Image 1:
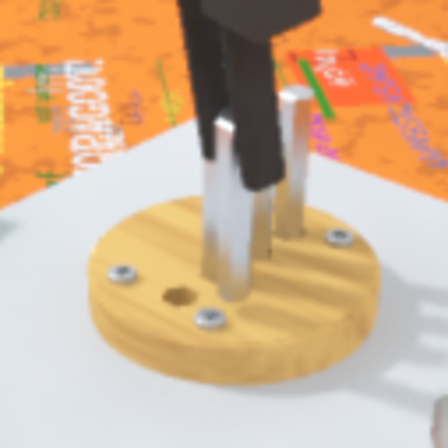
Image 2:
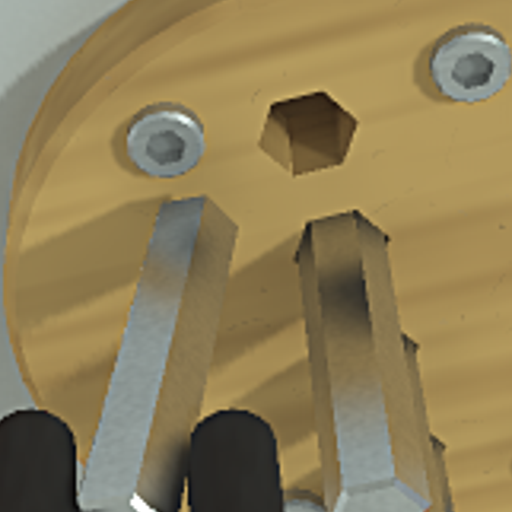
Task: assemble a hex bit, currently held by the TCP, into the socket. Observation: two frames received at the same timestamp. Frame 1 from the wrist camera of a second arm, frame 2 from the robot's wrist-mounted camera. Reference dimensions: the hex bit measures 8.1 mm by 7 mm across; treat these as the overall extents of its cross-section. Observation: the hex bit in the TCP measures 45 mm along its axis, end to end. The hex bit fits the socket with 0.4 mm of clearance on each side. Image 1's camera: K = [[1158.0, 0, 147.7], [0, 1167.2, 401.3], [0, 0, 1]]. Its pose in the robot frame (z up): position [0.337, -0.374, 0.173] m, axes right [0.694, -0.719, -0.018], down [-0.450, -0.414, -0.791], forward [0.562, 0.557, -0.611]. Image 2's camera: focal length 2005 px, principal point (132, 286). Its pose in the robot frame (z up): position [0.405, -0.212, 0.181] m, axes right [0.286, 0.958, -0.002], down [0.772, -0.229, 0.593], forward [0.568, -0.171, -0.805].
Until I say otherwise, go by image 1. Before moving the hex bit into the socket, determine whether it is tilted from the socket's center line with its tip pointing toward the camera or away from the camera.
away
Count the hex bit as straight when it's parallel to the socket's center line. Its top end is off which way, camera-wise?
Toward the camera.
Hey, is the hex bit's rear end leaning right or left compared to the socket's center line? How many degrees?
left, 1°
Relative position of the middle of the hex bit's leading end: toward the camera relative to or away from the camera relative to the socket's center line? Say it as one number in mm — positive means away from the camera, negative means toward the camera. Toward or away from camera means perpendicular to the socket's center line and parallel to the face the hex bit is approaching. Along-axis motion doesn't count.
-4.2
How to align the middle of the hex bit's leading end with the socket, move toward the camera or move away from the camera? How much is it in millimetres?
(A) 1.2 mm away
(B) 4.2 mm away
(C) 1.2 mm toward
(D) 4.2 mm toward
B
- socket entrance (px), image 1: (180, 296)
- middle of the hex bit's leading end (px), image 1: (234, 293)
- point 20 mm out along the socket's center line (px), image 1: (180, 216)
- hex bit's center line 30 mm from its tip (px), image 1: (235, 181)
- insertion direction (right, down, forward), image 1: [0.02, 0.79, 0.61]
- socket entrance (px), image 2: (307, 133)
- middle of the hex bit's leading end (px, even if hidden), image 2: (194, 231)
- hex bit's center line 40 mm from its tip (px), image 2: (129, 496)
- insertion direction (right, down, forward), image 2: [0.00, -0.59, 0.81]
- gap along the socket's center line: 3.6 mm
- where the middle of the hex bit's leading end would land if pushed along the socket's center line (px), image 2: (193, 208)
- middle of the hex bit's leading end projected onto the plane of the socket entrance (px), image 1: (233, 307)
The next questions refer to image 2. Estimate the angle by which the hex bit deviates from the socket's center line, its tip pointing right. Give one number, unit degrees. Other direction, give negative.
7
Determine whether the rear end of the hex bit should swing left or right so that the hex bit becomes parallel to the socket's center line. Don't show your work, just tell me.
right
